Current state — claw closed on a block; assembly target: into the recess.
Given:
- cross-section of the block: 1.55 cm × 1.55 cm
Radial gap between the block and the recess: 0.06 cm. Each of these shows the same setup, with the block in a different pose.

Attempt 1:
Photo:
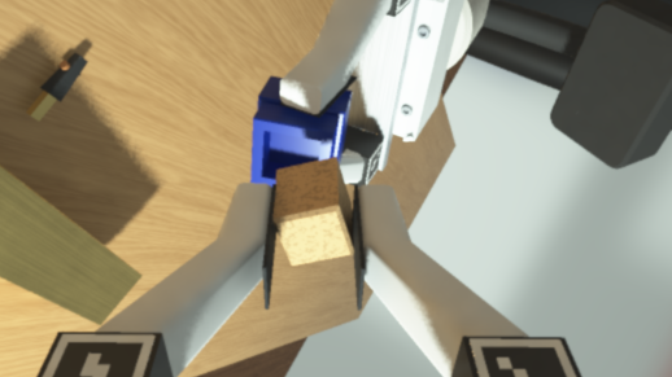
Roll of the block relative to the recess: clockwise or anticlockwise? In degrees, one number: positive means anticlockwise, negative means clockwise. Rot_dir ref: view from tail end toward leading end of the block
22
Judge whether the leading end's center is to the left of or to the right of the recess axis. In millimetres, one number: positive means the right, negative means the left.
8.7
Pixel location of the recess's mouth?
[290, 159]
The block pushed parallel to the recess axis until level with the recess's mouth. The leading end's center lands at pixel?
[325, 151]

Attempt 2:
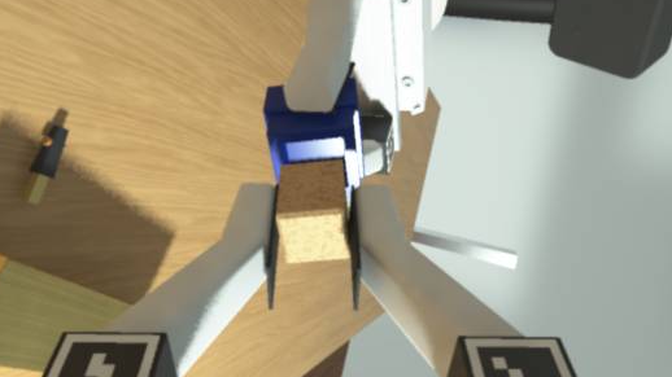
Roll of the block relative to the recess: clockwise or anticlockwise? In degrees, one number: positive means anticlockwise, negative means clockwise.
0
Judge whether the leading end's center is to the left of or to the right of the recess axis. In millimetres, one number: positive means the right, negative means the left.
-0.1
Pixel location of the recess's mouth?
[316, 166]
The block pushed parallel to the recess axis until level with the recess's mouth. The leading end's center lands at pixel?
[315, 165]

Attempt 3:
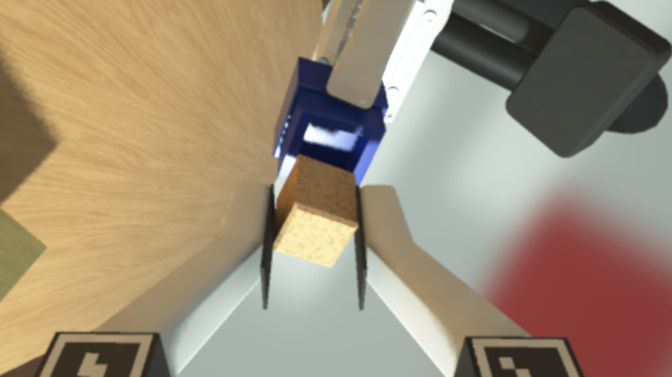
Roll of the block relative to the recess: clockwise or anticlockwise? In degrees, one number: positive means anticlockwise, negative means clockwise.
-5
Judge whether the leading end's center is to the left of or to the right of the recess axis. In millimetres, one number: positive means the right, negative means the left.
-4.2
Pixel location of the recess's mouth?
[330, 154]
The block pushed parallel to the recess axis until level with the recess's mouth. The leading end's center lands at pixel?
[314, 161]

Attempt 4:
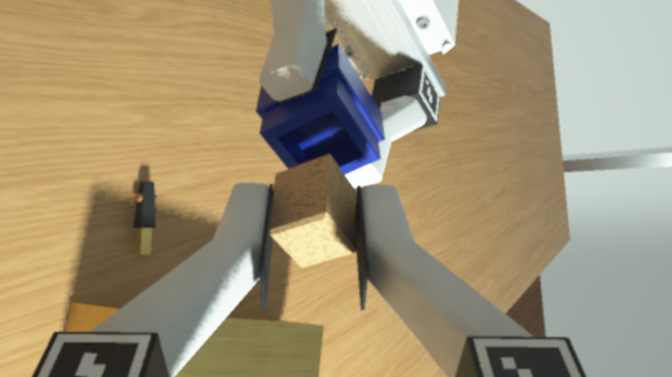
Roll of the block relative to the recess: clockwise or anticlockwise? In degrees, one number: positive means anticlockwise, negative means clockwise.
-2
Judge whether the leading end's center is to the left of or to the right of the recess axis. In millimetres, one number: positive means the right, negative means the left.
-0.6
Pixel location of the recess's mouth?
[321, 147]
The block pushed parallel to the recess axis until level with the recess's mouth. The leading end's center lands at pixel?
[318, 162]

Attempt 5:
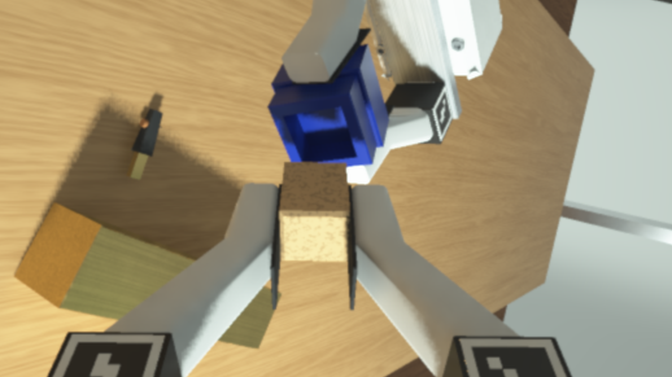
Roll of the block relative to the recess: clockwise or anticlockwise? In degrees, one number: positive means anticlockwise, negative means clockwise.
-19
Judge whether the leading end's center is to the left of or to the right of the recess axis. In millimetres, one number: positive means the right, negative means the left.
2.8
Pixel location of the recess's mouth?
[320, 137]
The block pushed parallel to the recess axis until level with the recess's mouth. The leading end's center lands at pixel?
[325, 152]

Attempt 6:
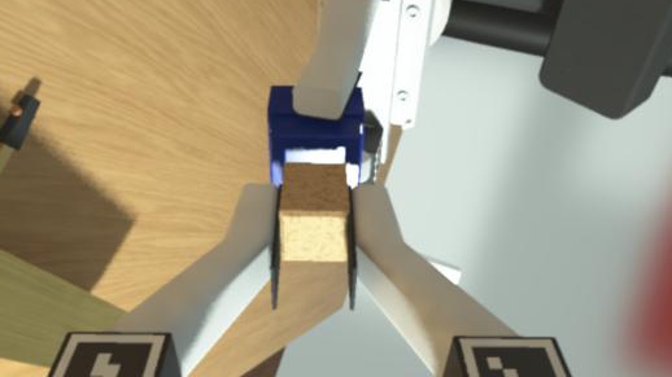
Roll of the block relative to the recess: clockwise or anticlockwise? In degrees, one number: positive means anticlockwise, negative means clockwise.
0
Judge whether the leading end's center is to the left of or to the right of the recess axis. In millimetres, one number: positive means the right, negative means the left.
0.0
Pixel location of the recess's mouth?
[315, 173]
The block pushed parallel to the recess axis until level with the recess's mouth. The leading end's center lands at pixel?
[315, 173]

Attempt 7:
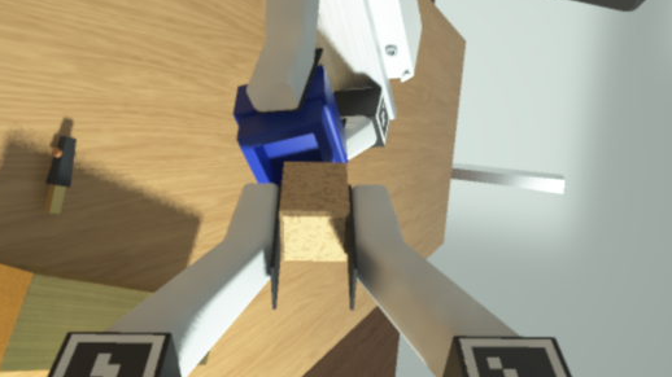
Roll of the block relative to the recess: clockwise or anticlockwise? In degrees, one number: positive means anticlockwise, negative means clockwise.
-17
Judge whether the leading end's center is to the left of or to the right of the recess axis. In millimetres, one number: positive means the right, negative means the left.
6.1
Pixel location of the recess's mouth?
[292, 163]
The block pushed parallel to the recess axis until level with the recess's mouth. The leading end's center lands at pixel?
[314, 161]

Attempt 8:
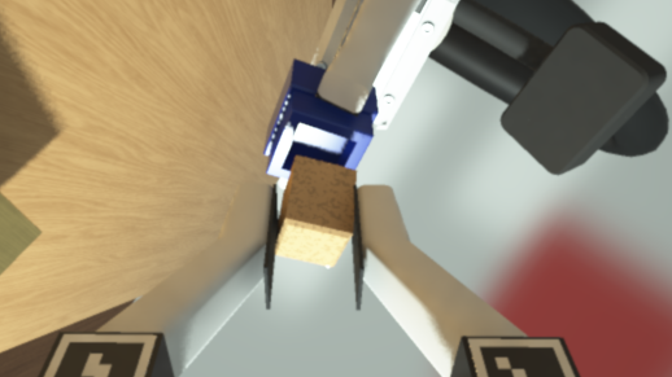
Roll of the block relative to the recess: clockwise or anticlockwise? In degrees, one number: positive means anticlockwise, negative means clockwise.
5
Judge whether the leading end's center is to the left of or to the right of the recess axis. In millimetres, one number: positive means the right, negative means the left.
0.6
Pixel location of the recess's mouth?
[318, 155]
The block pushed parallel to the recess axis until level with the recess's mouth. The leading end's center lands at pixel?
[320, 149]
